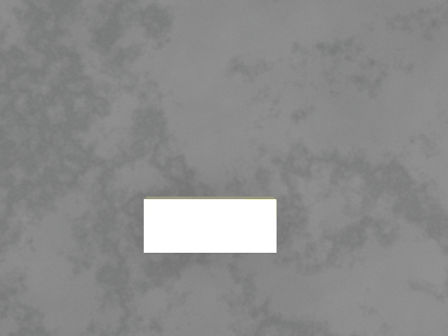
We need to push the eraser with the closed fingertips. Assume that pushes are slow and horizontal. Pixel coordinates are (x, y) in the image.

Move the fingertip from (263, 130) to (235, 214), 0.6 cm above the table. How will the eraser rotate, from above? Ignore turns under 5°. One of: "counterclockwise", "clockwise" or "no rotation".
clockwise
